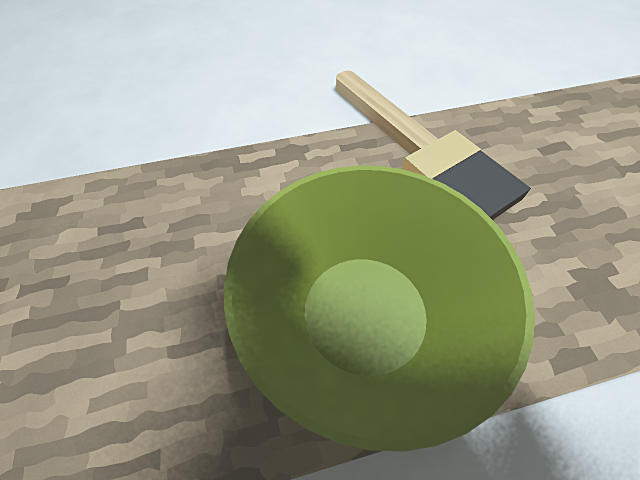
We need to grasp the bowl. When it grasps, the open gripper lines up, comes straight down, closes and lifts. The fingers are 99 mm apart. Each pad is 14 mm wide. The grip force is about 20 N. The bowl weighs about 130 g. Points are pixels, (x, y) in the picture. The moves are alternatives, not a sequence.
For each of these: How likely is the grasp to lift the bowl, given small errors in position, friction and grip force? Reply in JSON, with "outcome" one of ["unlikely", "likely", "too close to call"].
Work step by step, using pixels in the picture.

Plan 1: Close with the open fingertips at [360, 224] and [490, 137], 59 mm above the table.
Way in: clear.
Between the pads: nothing. They close 8 mm short of it.
Answer: {"outcome": "unlikely"}

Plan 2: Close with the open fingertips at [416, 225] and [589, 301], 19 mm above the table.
Way in: a finger hits the bowl at [433, 185].
Answer: {"outcome": "unlikely"}
